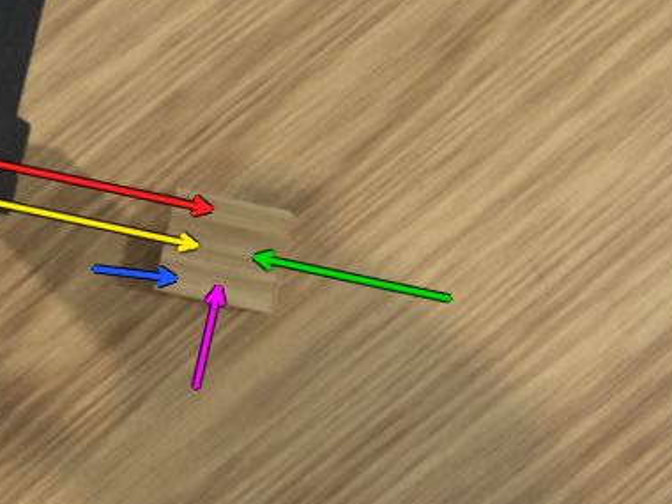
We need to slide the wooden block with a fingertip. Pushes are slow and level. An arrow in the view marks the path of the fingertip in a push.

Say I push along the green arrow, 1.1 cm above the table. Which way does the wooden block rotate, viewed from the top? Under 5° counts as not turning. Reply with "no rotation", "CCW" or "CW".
no rotation
